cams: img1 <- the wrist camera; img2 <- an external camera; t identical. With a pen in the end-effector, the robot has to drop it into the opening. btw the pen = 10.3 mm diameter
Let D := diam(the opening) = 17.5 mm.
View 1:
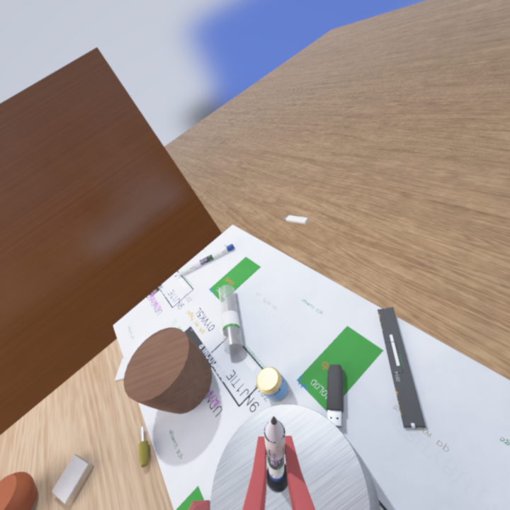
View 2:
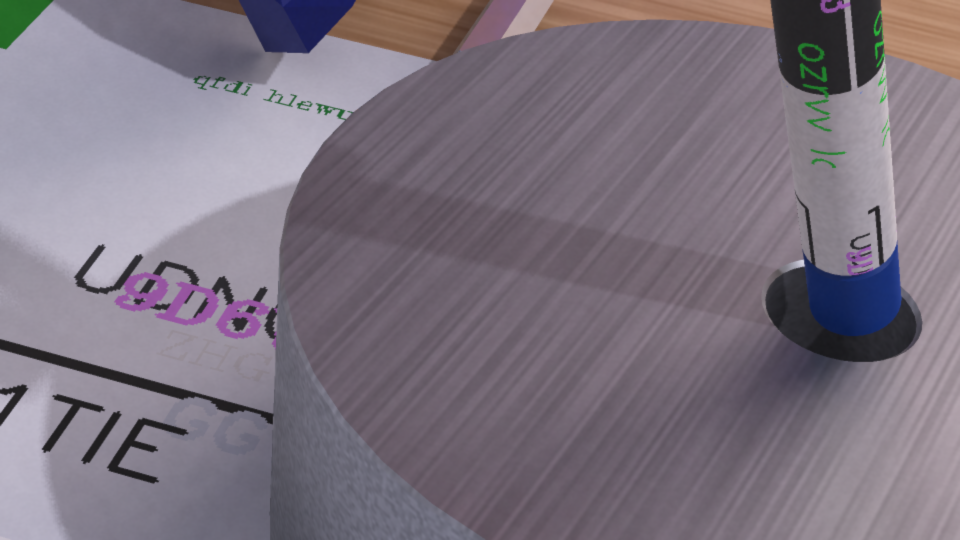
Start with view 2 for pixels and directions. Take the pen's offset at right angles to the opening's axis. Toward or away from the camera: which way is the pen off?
Toward the camera

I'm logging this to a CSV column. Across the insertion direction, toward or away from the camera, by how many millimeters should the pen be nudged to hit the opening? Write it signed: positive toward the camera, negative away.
-0.9

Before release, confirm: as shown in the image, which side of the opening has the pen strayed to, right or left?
Right

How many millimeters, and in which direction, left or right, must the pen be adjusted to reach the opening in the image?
1.4 mm, left

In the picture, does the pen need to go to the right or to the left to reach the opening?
It needs to go to the left.

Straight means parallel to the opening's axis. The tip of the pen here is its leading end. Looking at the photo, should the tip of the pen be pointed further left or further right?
It should be pointed further left.

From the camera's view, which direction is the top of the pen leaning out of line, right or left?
Left

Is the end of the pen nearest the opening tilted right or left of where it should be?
right

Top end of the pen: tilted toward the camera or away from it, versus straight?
Toward

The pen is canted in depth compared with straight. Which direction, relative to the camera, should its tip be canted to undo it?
Toward the camera

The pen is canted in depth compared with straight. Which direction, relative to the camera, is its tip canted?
Away from the camera
